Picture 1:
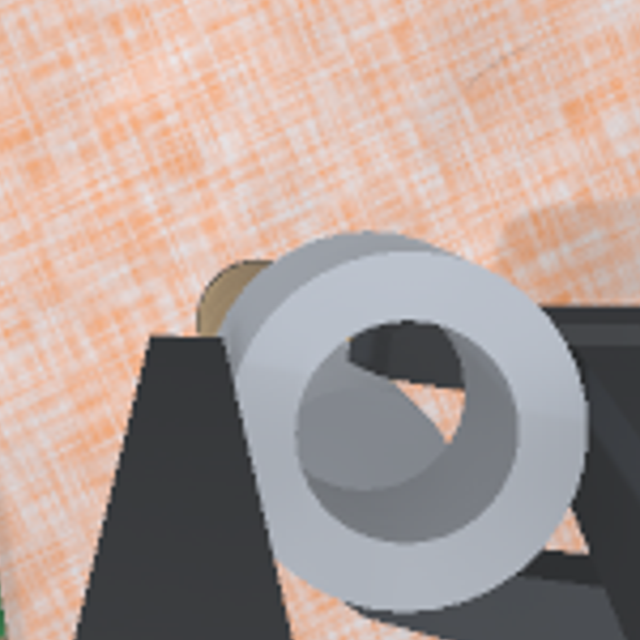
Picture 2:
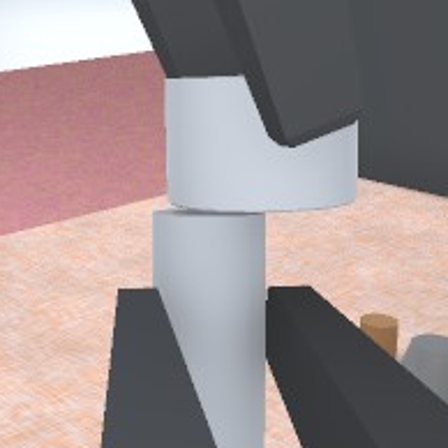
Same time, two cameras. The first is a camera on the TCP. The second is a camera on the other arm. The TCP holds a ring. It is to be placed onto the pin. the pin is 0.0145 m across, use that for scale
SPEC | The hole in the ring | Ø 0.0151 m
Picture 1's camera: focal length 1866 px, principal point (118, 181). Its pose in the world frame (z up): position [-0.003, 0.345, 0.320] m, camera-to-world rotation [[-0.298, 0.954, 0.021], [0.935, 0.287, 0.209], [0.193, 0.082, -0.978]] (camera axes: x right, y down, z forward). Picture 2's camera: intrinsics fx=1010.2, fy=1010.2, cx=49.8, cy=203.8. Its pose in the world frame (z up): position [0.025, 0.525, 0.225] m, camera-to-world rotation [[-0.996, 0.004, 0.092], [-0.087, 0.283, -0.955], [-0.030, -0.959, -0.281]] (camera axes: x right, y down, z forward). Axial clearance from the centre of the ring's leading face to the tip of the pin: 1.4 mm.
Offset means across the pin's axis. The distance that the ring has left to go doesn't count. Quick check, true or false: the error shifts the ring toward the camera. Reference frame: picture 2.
False

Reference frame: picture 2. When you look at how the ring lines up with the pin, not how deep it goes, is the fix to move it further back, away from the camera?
No

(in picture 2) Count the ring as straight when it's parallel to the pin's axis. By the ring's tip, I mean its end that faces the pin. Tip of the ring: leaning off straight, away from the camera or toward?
Away

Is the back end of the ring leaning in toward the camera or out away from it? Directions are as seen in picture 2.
toward
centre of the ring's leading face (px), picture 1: (365, 391)
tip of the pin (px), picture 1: (359, 482)
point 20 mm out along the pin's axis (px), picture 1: (394, 536)
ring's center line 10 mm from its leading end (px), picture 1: (390, 415)
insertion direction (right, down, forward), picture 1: [0.02, -0.02, 1.00]
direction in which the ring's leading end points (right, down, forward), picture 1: [-0.04, -0.06, 1.00]
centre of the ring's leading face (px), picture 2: (260, 200)
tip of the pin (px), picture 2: (208, 212)
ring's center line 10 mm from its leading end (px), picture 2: (260, 123)
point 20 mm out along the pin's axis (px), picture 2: (208, 56)
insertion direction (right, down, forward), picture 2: [0.01, 1.00, 0.06]
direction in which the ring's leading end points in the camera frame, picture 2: [0.04, 0.99, 0.13]
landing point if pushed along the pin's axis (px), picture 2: (260, 210)
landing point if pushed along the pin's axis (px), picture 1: (363, 389)
